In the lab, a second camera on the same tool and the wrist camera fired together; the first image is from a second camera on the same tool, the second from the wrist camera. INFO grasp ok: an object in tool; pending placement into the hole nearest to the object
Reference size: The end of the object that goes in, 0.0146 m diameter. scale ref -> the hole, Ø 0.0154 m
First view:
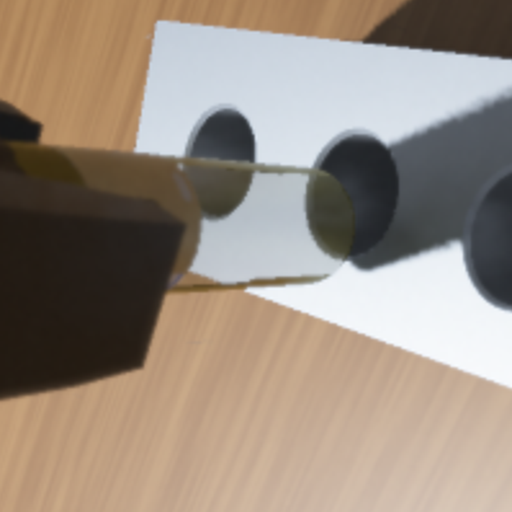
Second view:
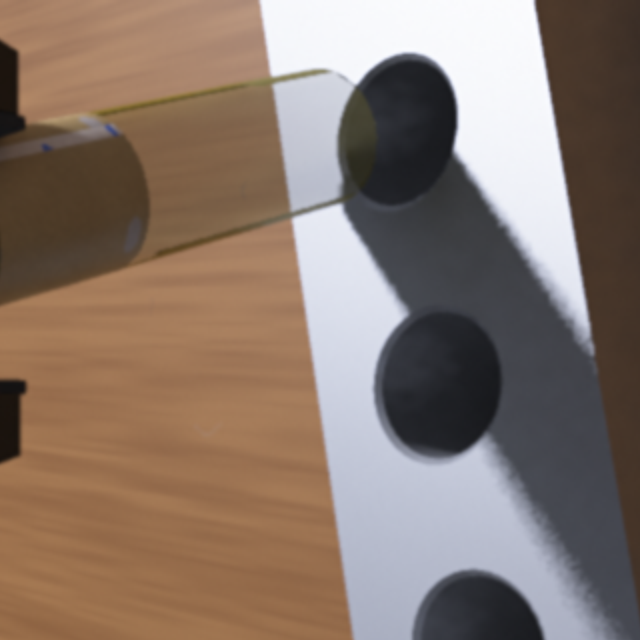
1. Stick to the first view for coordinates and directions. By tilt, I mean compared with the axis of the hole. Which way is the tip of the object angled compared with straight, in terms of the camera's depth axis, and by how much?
Away from the camera, 17°

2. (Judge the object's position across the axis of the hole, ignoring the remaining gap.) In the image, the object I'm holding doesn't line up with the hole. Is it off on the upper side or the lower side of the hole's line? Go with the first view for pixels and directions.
lower

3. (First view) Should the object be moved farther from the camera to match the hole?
No

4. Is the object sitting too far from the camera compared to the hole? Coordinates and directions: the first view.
Yes

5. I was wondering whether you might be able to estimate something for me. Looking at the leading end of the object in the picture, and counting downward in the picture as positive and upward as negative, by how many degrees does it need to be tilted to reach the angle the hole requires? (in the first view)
+3°

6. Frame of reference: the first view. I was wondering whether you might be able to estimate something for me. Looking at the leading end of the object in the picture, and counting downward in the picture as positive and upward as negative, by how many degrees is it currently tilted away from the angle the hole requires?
-3°

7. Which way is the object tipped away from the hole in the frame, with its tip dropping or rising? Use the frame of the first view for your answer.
rising
